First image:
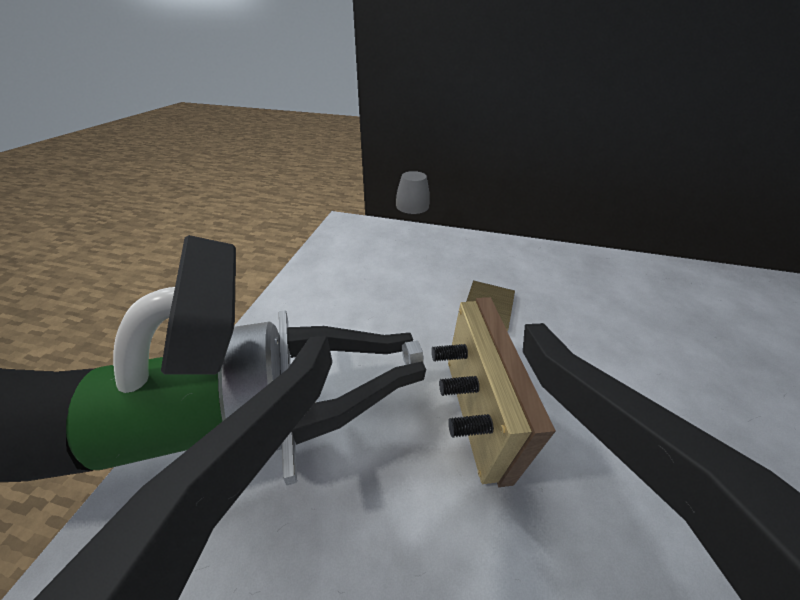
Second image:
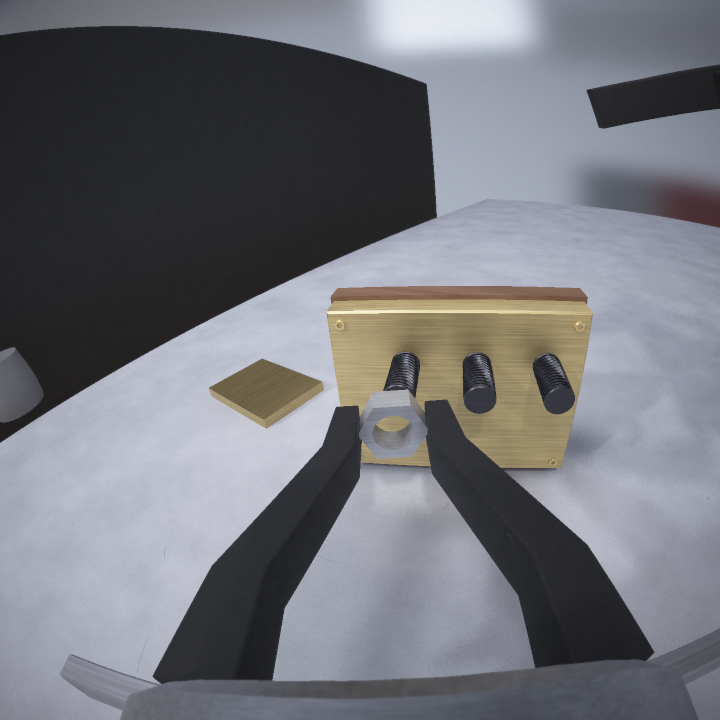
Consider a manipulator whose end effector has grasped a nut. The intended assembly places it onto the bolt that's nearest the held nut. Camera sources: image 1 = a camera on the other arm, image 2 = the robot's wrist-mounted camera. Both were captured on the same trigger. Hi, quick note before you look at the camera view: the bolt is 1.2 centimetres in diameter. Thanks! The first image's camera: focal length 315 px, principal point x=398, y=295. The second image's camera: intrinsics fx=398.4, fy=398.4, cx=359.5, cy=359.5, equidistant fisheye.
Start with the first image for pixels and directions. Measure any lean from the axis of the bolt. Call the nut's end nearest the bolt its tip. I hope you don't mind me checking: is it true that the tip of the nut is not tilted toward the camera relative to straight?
Yes

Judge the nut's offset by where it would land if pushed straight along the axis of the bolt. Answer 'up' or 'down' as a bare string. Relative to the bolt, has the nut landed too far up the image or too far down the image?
up

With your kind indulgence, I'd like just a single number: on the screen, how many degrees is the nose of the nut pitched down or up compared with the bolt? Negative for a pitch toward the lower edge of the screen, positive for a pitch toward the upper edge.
+6°

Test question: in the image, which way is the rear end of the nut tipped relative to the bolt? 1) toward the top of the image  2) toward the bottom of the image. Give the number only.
2
